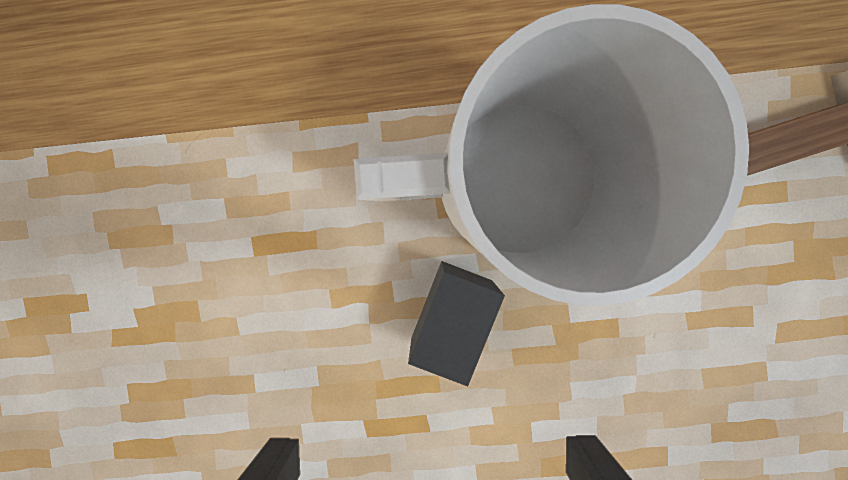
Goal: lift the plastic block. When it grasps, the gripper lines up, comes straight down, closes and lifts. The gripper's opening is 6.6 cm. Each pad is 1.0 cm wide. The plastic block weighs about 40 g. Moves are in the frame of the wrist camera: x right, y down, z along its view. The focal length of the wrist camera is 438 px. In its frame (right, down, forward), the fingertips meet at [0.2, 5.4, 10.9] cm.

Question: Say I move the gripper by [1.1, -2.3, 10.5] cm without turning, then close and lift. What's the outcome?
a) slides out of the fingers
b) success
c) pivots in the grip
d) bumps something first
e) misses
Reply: b

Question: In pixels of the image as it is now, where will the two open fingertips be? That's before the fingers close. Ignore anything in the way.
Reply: [382, 302] and [517, 301]

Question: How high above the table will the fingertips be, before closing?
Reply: 0.9 cm

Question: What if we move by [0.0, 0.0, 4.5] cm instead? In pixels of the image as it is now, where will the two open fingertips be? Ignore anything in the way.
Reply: [336, 393] and [524, 391]

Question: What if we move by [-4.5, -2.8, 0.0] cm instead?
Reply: [118, 344] and [382, 341]

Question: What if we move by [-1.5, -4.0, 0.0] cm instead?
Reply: [239, 295] and [504, 291]

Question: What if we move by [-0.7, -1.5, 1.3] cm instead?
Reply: [288, 380] and [525, 378]

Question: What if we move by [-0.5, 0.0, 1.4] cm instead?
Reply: [296, 431] and [530, 429]

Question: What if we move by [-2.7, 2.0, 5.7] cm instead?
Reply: [272, 435] and [446, 433]

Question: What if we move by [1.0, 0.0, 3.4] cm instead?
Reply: [361, 404] and [563, 402]
